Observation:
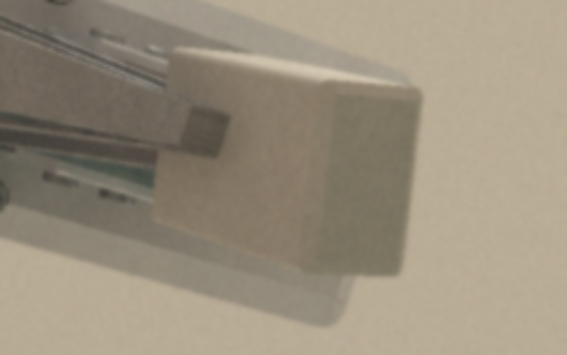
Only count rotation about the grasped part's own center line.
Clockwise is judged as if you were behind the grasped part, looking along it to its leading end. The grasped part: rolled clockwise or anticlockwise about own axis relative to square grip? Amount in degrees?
clockwise, 13°

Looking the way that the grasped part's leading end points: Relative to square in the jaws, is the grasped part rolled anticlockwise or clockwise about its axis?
clockwise

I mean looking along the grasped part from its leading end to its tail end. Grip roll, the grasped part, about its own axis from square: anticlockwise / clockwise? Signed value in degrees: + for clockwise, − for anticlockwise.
-13
